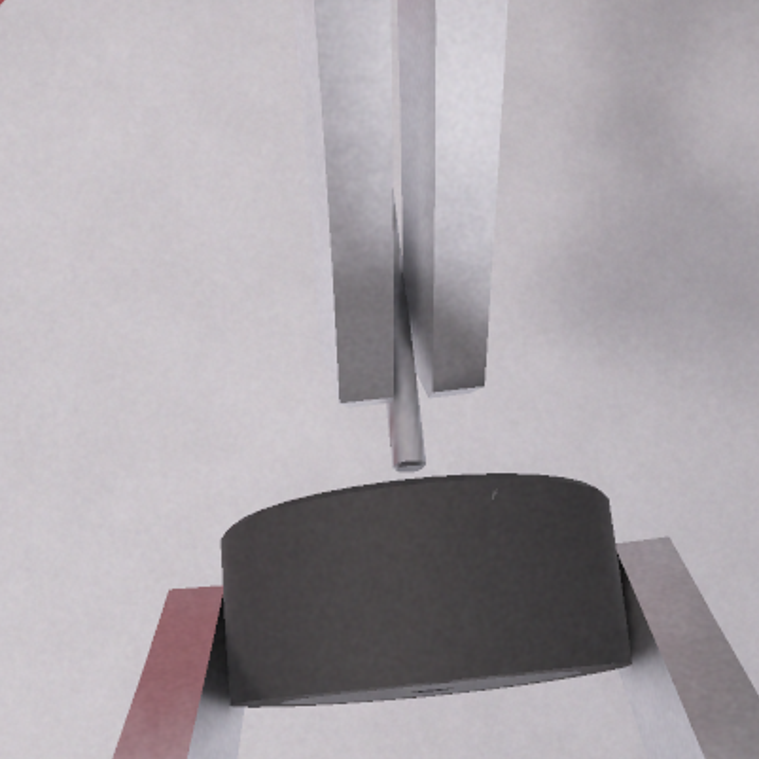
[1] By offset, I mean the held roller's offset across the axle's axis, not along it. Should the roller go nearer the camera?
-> No
